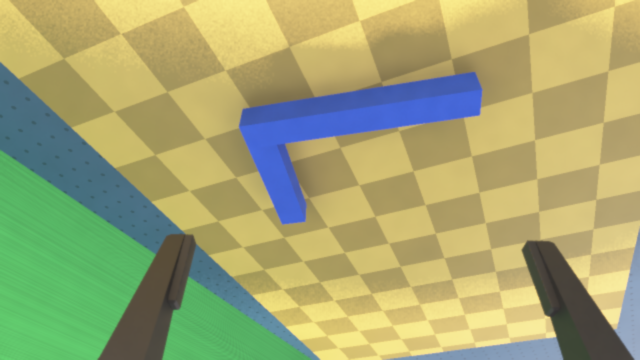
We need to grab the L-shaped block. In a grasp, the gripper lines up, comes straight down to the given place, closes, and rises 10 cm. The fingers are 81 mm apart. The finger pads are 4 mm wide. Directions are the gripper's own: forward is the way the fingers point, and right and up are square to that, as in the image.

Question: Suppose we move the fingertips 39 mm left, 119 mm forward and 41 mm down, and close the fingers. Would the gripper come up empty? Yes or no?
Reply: Yes
